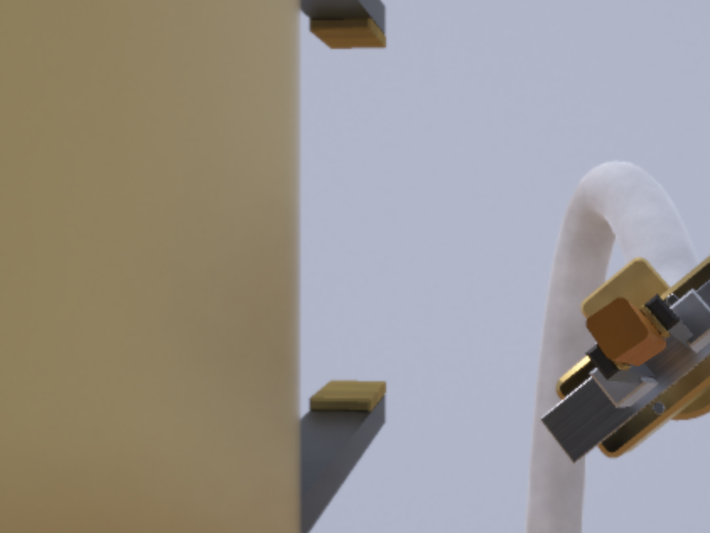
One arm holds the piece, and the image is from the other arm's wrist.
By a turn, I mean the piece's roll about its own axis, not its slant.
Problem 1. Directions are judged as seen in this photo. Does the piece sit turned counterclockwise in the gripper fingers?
no
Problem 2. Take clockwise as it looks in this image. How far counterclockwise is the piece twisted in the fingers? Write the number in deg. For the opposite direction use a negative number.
-5
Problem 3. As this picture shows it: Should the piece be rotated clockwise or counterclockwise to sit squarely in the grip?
counterclockwise
